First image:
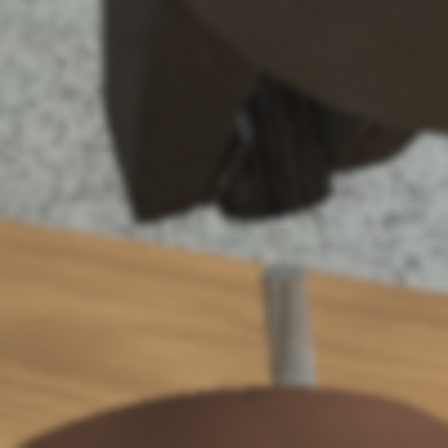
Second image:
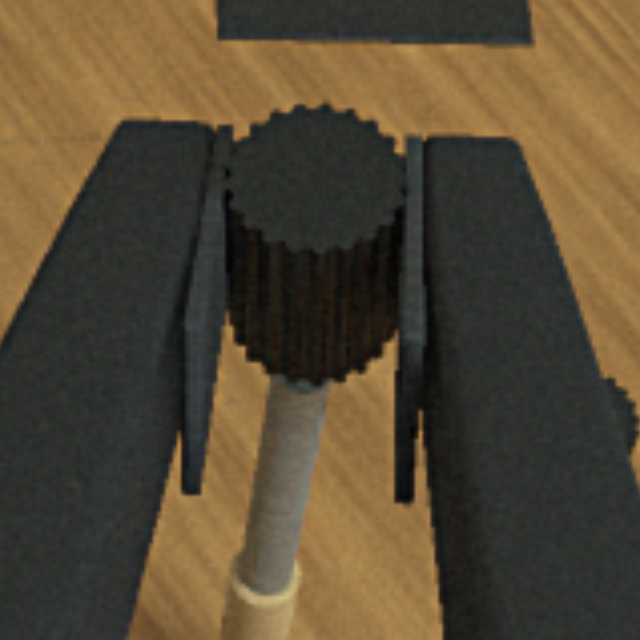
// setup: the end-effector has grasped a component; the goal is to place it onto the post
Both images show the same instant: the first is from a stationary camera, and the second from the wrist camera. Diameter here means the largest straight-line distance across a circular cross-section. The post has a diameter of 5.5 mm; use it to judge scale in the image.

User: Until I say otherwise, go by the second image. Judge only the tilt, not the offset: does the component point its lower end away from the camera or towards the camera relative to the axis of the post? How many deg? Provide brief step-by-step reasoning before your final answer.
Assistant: Lower end at [313, 313]
10 mm back along its center line: [314, 248]
If it were straight, that would be at [324, 250]
The difference has a component of 1.0 px away from the camera
At about 10.24 px/mm, that's 1.0 / 10.24 = 0.1 mm
Its rear end leans asin(0.1 / 10) = 1° that way, so its lower end points towards the camera
=> Towards, 1°

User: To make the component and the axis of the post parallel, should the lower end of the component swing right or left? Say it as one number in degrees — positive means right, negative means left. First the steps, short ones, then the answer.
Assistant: Lower end at [313, 313]
10 mm back along its center line: [314, 248]
If it were straight, that would be at [324, 250]
The difference has a component of 10.2 px left
At about 12.26 px/mm, that's 10.2 / 12.26 = 0.8 mm
Its rear end leans asin(0.8 / 10) = 5° that way, so its lower end points right
=> -5
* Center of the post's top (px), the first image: [282, 271]
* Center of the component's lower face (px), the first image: [276, 202]
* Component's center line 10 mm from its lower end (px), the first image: [261, 124]
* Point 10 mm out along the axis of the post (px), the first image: [275, 194]
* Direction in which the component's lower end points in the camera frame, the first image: [0.15, 0.93, 0.33]
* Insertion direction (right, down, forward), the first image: [0.07, 0.94, 0.32]
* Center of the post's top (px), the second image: [303, 366]
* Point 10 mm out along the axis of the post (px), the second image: [313, 308]
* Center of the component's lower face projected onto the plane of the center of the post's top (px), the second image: [303, 366]
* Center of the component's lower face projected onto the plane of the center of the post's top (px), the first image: [282, 271]
